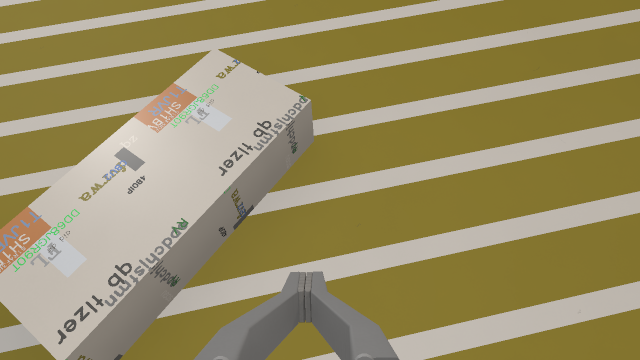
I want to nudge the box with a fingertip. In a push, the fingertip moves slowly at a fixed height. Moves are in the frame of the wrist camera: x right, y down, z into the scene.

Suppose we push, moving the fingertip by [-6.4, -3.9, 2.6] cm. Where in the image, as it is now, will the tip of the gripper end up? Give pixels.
[166, 185]

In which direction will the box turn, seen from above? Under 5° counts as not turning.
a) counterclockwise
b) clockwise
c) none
c
